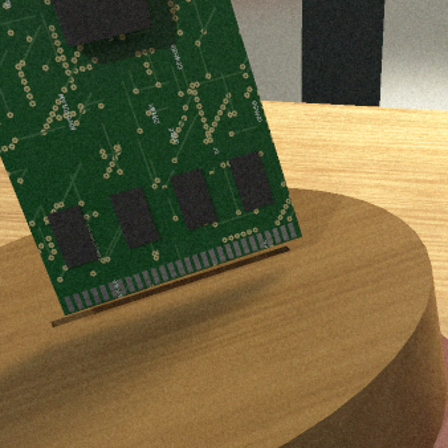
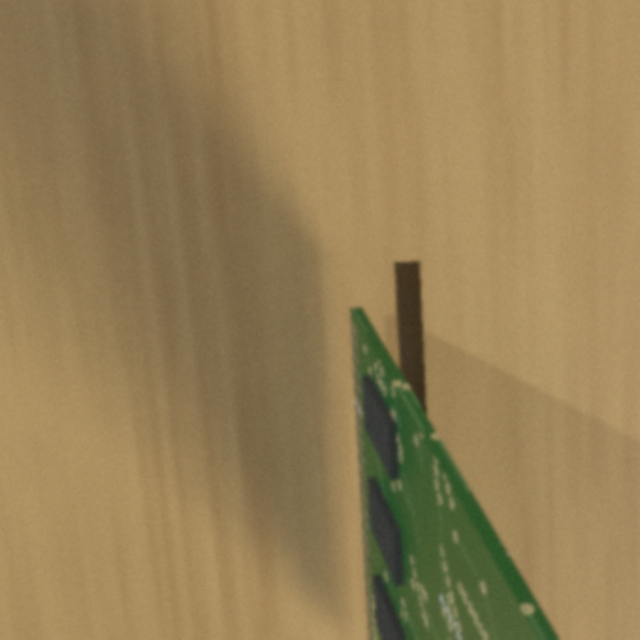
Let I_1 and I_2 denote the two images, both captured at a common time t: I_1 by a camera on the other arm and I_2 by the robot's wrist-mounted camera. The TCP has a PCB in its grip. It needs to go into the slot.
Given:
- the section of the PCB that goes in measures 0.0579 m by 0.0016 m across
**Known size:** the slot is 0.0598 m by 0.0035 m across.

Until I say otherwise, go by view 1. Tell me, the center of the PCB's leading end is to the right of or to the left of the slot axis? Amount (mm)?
3.7 mm right
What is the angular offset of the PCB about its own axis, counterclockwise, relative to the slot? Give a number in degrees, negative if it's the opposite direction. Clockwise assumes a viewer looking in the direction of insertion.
-0.4
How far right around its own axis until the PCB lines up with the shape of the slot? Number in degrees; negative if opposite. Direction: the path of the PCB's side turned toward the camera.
0.4
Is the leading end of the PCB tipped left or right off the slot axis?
right
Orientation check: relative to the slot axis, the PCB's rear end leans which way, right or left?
left
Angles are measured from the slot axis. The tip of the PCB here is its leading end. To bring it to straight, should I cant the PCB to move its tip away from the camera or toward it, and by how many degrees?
Tip away from the camera, 15.6°
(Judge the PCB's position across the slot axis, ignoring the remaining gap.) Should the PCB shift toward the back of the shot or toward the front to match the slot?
Toward the back
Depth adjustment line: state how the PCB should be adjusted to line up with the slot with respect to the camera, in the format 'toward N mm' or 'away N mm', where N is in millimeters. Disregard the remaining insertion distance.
away 6.6 mm
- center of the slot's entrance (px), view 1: (174, 285)
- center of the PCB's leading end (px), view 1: (187, 274)
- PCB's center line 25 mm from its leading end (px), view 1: (150, 169)
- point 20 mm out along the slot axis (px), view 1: (149, 208)
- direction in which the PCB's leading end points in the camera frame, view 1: [0.27, 0.92, 0.29]
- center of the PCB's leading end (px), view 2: (366, 506)
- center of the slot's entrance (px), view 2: (416, 464)
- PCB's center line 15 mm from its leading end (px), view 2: (395, 572)
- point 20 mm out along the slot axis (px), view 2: (417, 555)
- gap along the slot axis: 4.6 mm
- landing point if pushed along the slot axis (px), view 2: (367, 486)
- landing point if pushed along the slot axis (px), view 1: (192, 291)
